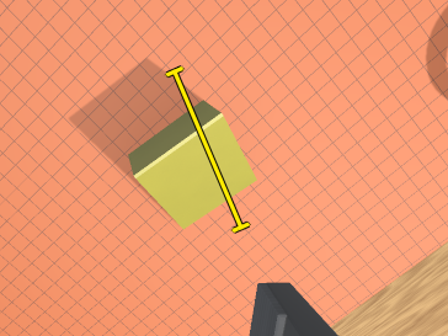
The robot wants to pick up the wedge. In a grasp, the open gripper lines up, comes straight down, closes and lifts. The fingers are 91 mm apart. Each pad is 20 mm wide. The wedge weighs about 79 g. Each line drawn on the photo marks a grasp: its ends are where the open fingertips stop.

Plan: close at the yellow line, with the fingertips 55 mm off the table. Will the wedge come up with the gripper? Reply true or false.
false
